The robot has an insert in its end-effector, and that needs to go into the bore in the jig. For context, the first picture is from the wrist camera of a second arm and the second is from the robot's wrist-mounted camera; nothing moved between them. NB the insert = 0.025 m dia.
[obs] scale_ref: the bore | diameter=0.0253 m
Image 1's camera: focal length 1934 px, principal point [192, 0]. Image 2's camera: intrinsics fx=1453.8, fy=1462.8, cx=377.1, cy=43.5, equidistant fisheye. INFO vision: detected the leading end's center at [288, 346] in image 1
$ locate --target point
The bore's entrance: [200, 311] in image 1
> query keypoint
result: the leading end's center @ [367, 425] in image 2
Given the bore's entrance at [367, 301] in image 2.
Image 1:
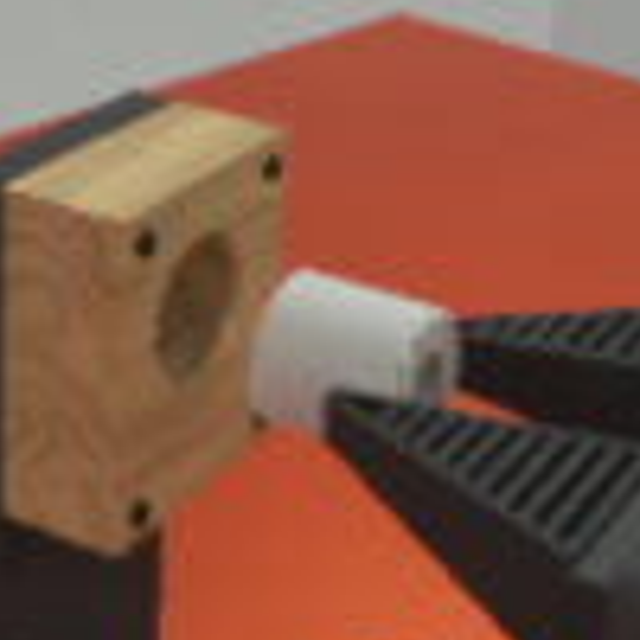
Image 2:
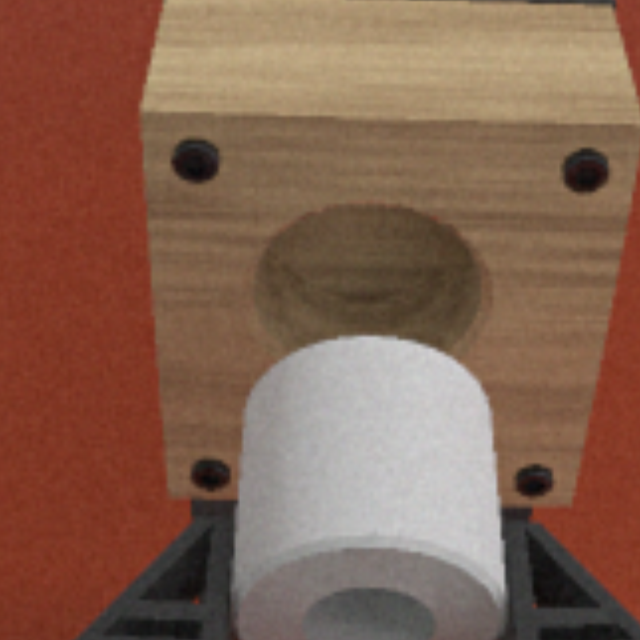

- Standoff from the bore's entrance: 17.1 mm
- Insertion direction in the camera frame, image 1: [-0.84, -0.18, 0.51]
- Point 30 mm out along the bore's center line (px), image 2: [368, 514]
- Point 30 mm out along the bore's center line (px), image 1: [359, 359]
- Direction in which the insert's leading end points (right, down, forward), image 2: [-0.01, -0.53, 0.85]
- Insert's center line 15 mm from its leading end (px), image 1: [370, 371]
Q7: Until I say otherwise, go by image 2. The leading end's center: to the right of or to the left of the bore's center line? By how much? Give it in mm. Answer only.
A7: 0.1 mm left
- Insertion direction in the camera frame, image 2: [-0.01, -0.53, 0.85]
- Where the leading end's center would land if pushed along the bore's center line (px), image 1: [199, 319]
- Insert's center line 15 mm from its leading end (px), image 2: [368, 541]
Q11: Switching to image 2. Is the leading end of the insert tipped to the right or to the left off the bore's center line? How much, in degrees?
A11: 0.0°
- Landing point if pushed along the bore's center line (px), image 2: [366, 311]
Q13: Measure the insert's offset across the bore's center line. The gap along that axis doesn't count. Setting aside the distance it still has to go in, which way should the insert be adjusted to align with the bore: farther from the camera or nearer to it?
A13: Nearer
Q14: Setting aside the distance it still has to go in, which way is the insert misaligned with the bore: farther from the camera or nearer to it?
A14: Farther
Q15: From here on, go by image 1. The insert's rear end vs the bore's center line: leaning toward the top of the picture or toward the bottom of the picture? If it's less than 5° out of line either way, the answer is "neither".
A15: neither
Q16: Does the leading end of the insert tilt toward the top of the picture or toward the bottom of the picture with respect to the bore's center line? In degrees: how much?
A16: 0.0°
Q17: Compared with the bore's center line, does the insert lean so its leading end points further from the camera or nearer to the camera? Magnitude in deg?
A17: 0.0°
